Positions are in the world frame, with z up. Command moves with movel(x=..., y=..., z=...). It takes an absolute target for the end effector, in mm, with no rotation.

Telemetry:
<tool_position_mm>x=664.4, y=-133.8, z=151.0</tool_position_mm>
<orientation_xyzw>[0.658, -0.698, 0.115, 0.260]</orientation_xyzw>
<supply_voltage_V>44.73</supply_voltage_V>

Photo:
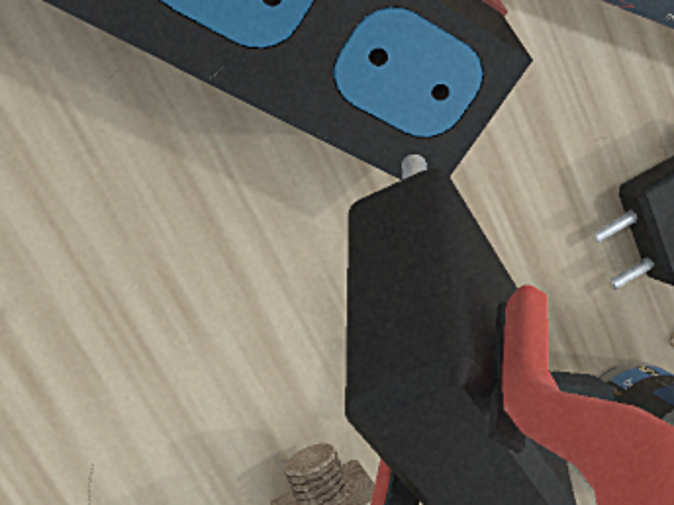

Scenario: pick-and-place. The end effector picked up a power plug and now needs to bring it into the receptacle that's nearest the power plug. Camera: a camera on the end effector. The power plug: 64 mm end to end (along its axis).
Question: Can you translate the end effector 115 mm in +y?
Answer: movel(x=664.4, y=-18.8, z=151.0)

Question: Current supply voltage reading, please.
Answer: 44.73 V
